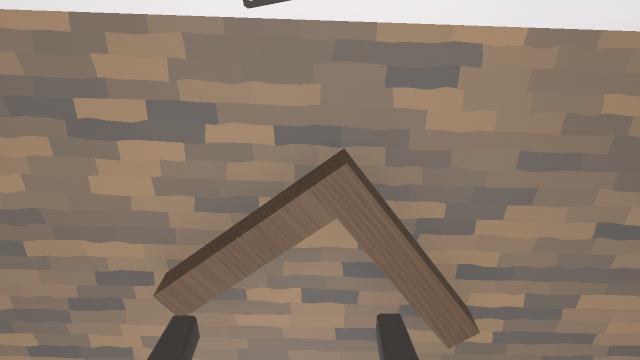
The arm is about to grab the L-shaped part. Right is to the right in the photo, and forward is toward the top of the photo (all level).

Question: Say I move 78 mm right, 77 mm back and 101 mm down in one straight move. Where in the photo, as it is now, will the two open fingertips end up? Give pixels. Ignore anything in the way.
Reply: (386, 295) and (472, 294)

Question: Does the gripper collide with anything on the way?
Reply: No.
